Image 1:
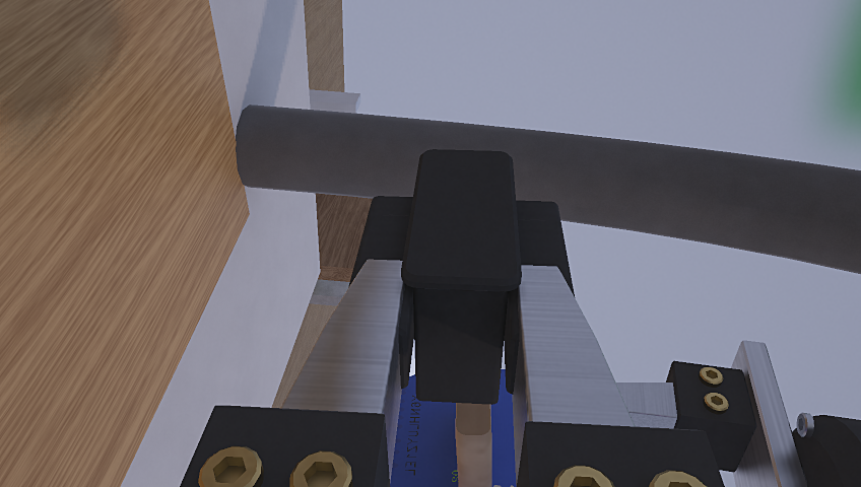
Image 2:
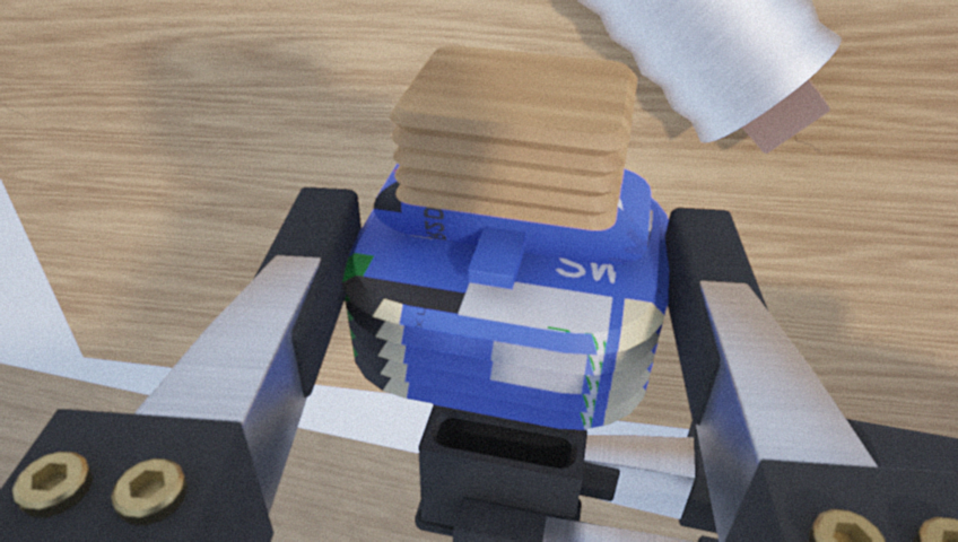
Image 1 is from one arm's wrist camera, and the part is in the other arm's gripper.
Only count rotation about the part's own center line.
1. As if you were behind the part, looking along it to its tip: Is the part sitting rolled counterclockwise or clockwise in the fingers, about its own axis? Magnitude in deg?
9° clockwise
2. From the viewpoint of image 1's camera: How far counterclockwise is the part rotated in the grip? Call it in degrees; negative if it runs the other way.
9
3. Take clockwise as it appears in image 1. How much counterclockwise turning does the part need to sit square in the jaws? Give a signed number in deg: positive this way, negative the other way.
-9
